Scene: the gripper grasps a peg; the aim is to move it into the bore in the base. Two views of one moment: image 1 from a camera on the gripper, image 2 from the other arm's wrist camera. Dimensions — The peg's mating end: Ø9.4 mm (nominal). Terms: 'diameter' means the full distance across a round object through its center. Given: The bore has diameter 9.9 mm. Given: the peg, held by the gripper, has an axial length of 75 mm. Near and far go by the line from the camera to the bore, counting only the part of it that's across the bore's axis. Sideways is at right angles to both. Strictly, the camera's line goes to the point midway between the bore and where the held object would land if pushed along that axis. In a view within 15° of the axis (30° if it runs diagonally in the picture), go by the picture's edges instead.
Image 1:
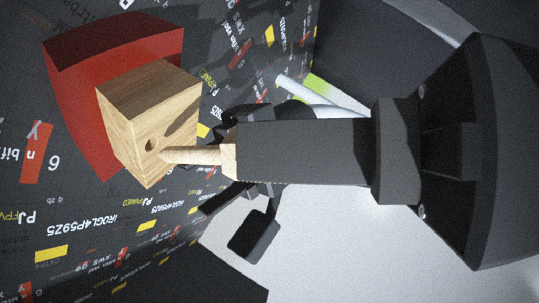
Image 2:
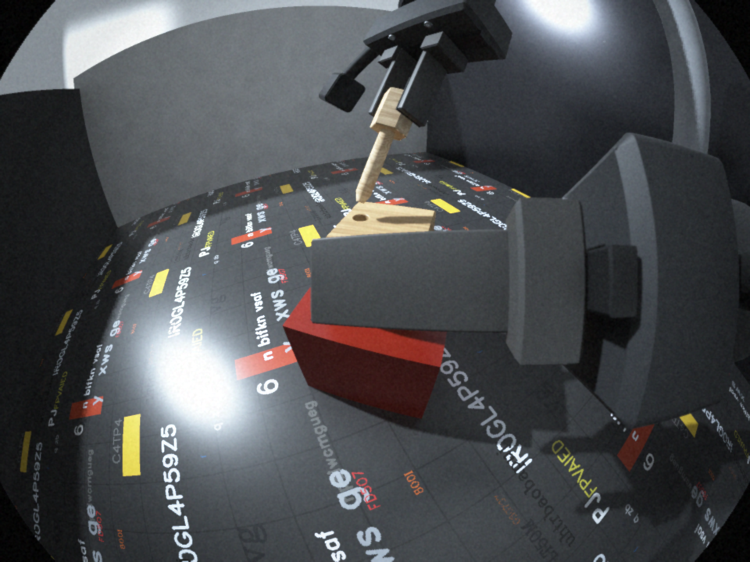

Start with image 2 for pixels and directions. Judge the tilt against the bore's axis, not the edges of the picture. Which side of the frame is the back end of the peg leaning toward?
Right

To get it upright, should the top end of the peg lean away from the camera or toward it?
toward

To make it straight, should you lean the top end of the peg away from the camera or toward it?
toward
